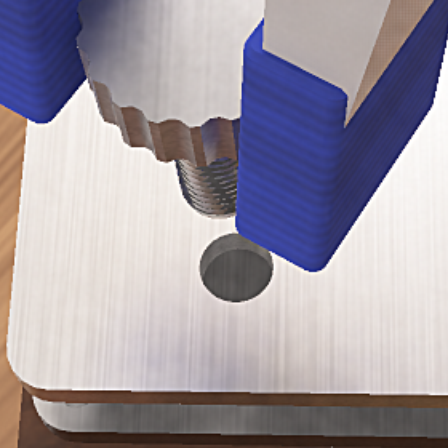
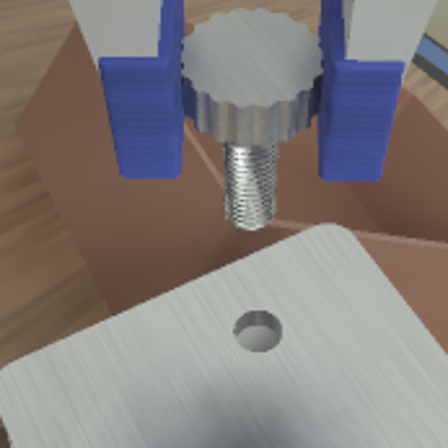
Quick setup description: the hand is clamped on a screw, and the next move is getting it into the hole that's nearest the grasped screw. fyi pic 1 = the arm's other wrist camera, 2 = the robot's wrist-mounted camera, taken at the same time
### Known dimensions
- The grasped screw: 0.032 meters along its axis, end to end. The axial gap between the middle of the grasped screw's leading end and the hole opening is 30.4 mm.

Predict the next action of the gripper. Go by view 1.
Shift the screw 3.0 mm away from the viewer. Then push it straight in.
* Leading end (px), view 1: (220, 183)
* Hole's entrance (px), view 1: (236, 267)
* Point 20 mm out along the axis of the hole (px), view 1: (225, 198)
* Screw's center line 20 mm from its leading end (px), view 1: (205, 90)
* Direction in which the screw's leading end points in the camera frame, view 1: [0.07, 0.43, 0.90]
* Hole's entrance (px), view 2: (258, 331)
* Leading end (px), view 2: (249, 210)
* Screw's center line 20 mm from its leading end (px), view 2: (250, 121)
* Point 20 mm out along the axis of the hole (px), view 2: (259, 263)
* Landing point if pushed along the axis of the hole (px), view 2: (248, 319)
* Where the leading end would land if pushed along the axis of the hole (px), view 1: (238, 291)
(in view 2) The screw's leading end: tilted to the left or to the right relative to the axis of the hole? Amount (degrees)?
0°
